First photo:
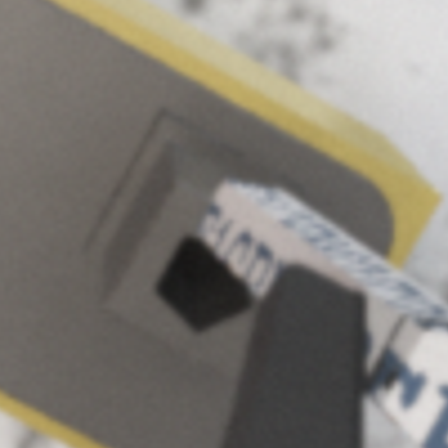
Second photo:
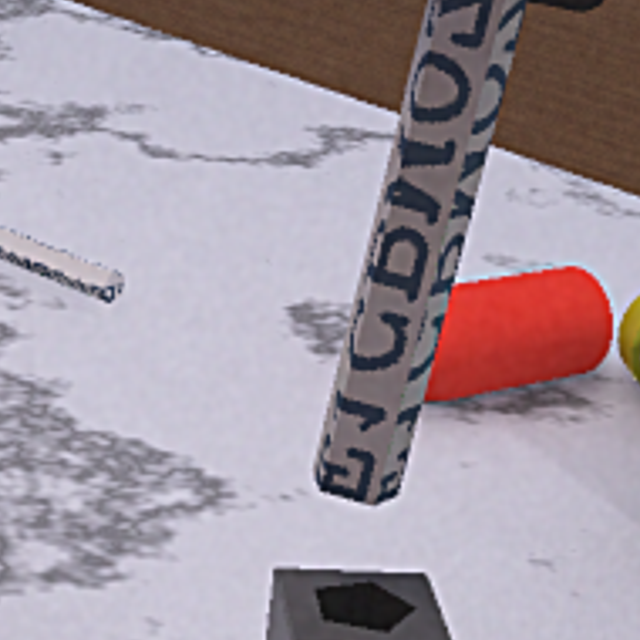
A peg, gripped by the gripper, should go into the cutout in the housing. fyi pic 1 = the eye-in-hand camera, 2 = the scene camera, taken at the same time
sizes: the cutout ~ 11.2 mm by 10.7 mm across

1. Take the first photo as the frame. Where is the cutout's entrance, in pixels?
(206, 282)
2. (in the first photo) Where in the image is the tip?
(244, 224)
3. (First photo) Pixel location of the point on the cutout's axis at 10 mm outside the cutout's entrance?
(210, 302)
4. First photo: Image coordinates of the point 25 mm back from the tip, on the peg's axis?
(301, 270)
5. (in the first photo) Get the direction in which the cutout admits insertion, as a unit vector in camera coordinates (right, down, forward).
[-0.13, -0.22, 0.97]
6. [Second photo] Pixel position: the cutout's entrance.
(362, 605)
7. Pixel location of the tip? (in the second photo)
(352, 487)
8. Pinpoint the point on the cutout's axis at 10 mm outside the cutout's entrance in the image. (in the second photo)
(373, 521)
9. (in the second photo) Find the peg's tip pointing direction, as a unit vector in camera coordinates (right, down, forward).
[-0.21, 0.93, 0.31]
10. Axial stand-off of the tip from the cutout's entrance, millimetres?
10 mm
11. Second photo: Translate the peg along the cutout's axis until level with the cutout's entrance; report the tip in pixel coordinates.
(342, 566)
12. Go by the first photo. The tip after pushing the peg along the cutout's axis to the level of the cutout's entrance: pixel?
(239, 208)
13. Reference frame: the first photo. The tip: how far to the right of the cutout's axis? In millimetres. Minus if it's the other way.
+4
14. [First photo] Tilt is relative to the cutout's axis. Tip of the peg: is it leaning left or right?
Left.
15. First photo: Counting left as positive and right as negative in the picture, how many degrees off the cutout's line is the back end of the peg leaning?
-8.7°
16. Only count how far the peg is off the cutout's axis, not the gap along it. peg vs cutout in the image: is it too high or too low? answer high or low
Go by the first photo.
high
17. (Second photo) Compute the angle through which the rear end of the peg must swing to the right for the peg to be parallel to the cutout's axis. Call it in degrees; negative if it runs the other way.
-6.5
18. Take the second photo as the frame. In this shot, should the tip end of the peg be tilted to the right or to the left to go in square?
It should be tilted to the right.
